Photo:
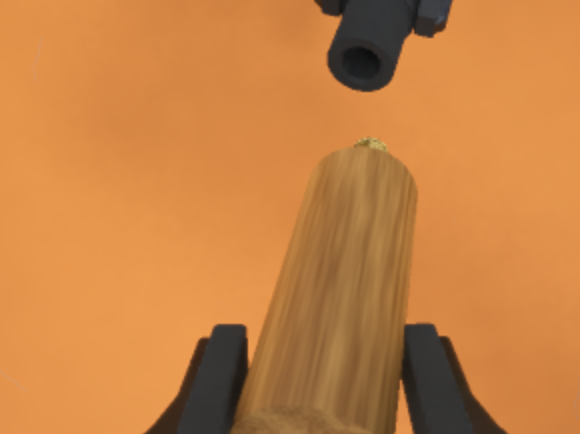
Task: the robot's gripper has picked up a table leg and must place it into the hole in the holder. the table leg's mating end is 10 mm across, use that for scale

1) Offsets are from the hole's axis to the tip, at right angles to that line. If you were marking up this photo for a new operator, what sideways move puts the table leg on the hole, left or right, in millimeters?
Left, 9.7 mm
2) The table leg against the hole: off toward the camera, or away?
away
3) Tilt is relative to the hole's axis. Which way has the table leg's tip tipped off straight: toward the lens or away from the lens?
Away from the lens, by 20°.
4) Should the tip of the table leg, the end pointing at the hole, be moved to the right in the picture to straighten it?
Yes
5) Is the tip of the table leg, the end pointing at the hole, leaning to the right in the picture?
No
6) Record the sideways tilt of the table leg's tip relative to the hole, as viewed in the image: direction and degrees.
Left, 2°
